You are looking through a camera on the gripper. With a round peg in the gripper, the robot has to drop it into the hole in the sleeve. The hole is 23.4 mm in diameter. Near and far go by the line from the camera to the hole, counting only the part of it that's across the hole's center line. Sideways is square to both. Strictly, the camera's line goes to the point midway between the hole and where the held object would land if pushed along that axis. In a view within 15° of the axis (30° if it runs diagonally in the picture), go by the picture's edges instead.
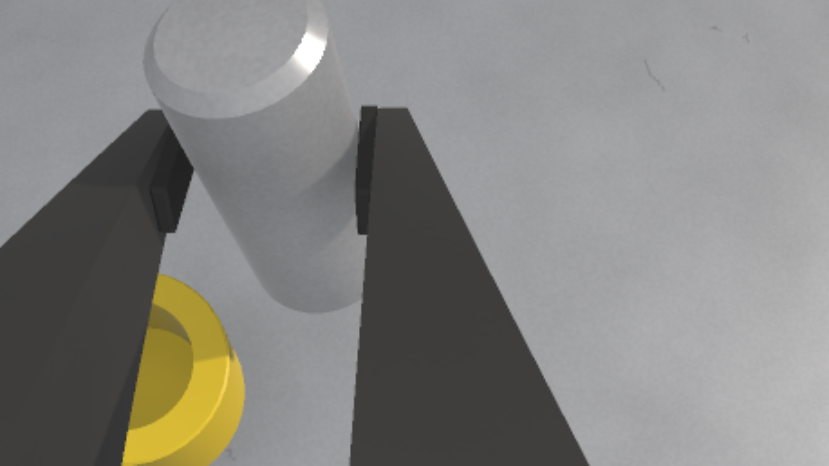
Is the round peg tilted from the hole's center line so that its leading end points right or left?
right

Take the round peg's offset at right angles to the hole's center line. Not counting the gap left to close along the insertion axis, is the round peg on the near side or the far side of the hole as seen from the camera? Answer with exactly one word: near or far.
far

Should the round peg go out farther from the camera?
No

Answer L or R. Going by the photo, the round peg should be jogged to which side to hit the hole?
L
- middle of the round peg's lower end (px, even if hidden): [323, 255]
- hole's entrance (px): [124, 363]
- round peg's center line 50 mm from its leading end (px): [241, 60]
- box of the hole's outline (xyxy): [57, 300, 193, 430]
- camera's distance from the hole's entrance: 15.7 cm
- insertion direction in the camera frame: [0.01, 0.67, 0.74]
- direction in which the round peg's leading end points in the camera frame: [0.11, 0.66, 0.74]
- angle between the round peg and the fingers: 71°
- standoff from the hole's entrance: 6 mm
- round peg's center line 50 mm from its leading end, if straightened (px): [285, 56]
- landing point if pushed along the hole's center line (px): [327, 270]
